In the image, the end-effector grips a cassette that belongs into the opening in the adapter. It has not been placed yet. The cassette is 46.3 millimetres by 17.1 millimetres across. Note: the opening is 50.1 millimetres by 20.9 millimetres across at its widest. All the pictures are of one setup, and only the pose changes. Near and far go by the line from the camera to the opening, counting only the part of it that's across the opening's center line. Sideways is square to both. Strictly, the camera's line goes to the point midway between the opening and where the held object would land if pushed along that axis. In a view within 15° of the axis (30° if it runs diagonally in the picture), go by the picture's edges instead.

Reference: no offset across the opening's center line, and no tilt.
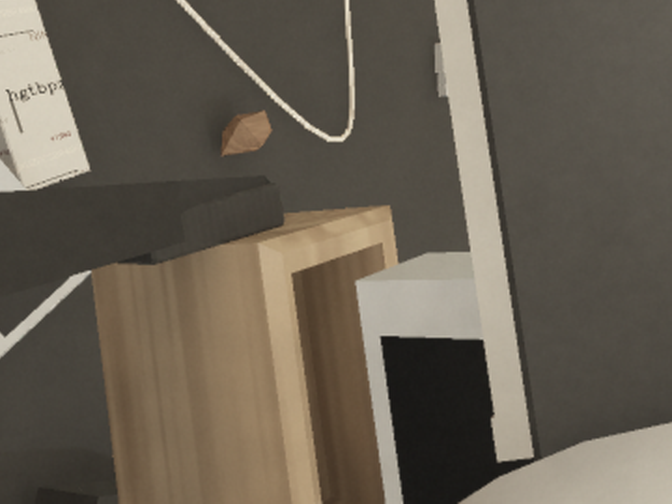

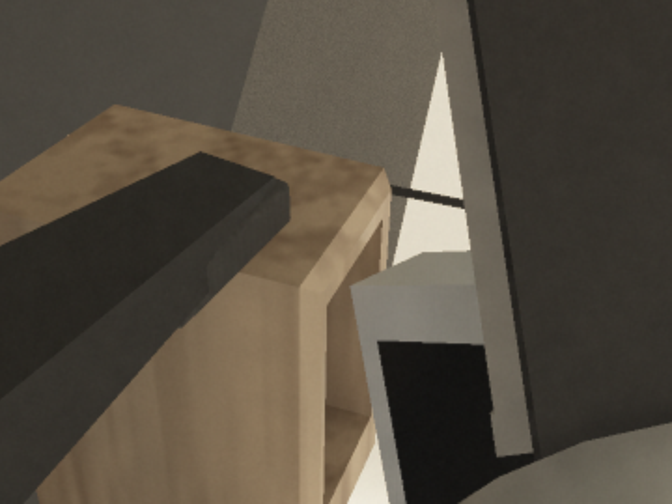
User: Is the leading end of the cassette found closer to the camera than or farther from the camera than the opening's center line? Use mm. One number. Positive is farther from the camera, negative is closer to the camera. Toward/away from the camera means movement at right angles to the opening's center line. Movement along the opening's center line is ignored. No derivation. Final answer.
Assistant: -2.3
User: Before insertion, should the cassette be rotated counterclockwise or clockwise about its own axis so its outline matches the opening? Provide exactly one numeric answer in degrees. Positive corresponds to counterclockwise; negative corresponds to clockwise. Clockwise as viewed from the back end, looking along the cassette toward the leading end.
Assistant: 19.6
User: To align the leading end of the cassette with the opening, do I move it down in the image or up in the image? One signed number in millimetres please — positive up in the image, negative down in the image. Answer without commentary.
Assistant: 3.1
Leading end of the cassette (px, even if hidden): (406, 404)

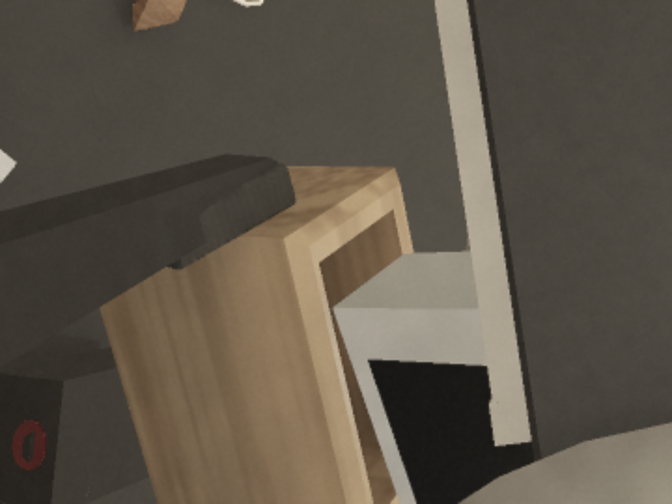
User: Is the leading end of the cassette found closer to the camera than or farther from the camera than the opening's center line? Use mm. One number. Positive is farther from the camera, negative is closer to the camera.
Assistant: -6.5
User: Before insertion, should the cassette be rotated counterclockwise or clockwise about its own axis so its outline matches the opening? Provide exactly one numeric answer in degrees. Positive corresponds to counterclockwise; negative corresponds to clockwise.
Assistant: -0.5
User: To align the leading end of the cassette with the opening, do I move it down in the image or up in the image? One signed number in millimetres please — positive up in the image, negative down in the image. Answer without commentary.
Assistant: 6.6
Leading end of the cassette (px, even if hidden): (407, 405)

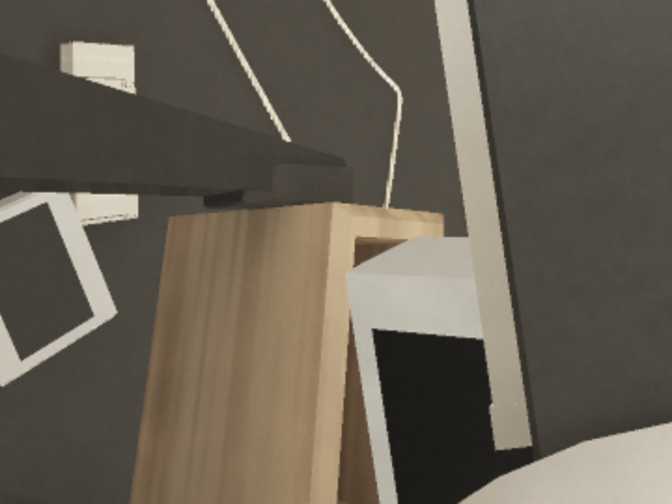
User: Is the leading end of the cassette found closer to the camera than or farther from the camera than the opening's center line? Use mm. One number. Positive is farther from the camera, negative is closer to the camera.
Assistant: -10.9
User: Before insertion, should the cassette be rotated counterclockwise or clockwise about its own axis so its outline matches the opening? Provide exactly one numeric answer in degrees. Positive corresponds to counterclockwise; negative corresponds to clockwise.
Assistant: -20.7
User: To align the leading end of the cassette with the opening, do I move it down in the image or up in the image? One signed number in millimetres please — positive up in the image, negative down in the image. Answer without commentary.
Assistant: 1.8
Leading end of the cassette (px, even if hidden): (396, 390)

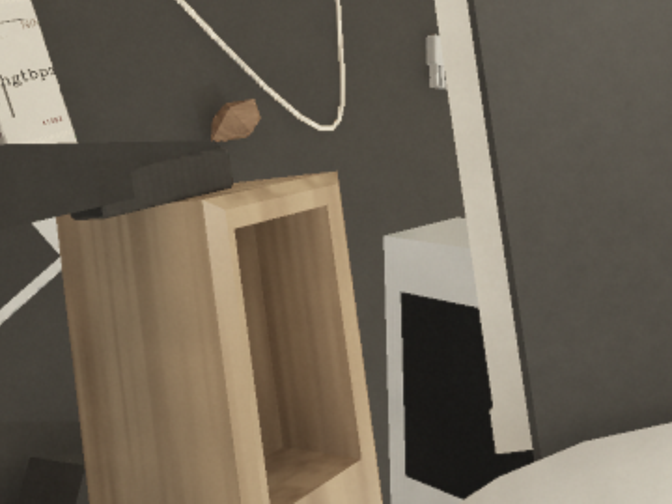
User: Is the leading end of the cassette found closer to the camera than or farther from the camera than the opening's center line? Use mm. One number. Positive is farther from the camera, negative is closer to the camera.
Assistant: 3.9
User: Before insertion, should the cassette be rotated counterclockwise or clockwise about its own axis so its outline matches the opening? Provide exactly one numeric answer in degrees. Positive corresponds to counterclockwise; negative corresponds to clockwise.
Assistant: 2.4
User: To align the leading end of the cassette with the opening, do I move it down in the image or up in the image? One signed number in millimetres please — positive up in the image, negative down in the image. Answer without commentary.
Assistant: 0.5
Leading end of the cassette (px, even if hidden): (421, 360)

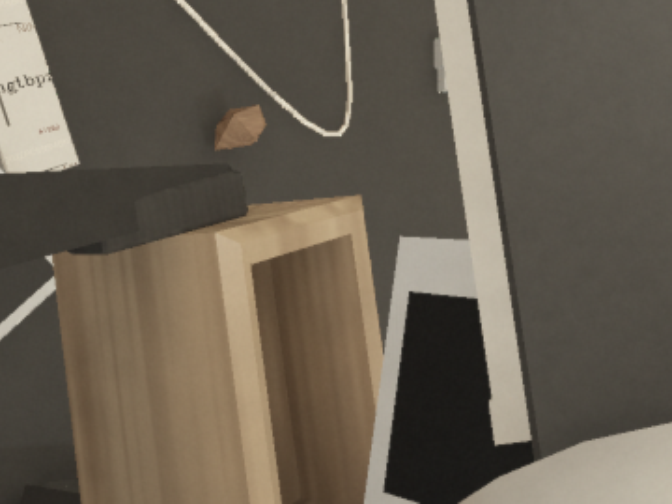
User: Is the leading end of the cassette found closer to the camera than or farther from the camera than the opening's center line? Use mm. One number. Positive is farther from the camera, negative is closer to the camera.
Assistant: 7.9
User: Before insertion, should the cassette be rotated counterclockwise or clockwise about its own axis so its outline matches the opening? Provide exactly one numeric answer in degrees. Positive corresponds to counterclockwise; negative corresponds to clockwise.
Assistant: 18.0
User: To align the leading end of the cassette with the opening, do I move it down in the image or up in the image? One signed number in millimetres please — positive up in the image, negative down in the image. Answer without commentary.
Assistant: -3.9
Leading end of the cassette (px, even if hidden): (411, 380)

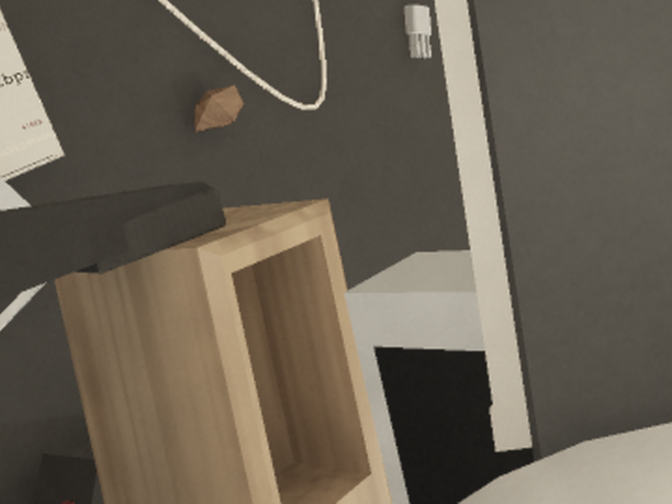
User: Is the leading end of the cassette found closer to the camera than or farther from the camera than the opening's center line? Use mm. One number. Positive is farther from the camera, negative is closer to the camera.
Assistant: -3.7
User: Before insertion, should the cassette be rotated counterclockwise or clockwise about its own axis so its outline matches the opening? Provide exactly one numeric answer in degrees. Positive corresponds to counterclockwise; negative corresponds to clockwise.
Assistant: -1.3
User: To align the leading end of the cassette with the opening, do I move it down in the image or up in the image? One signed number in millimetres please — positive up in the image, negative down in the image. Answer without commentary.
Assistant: 2.6
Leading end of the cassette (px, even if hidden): (407, 405)

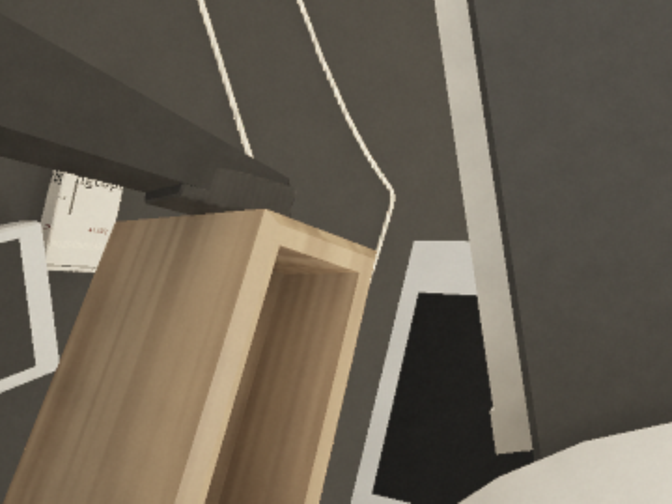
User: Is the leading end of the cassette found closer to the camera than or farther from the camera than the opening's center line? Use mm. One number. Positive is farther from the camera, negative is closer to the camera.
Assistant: 2.9
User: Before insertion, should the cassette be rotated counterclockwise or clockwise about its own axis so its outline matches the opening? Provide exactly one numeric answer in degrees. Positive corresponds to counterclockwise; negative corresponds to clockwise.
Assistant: -0.1
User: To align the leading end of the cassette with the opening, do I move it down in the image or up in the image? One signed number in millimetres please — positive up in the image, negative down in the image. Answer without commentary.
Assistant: -2.9
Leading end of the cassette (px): (408, 391)
